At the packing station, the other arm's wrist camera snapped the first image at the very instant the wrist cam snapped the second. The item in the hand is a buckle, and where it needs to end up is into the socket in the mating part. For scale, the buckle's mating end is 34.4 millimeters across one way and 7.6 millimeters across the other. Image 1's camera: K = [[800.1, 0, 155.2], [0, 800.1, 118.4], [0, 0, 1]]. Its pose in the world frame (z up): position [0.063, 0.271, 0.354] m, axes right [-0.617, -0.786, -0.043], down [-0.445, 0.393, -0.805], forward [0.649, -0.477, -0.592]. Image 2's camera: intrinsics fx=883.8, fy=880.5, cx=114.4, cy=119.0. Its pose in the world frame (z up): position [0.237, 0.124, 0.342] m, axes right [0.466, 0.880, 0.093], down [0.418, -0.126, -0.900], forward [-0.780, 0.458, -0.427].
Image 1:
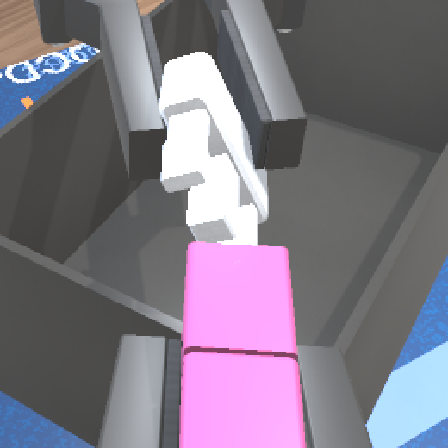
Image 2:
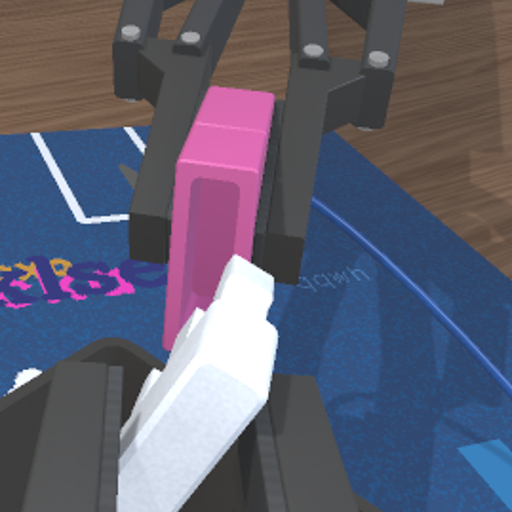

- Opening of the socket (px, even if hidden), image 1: [227, 326]
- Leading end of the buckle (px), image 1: [211, 232]
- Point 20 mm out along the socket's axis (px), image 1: [226, 236]
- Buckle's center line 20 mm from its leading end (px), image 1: [216, 159]
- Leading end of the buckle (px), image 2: [207, 332]
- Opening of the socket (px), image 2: [208, 265]
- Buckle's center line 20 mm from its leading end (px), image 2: [183, 408]
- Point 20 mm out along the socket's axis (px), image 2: [192, 324]
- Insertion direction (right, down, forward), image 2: [0.23, -0.34, 0.91]
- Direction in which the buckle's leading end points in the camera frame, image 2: [0.27, -0.34, 0.90]
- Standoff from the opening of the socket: 21 mm
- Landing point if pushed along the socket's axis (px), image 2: [222, 269]
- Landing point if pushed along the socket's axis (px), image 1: [211, 326]
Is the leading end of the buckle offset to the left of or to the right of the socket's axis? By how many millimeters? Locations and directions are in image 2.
3 mm right
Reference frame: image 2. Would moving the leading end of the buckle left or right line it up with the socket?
Left
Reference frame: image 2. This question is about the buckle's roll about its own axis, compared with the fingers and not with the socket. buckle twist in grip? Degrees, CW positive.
+25.1°
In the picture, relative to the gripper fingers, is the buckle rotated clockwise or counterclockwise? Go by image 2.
It's rotated clockwise.
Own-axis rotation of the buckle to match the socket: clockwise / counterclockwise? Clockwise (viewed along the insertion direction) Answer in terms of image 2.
Counterclockwise
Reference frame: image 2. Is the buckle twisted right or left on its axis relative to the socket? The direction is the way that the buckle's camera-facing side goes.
Right
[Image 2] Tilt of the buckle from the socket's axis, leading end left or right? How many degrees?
2.2° right
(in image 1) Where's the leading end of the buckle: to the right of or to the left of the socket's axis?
Left
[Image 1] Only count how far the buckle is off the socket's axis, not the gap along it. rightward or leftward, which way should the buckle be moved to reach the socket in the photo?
rightward
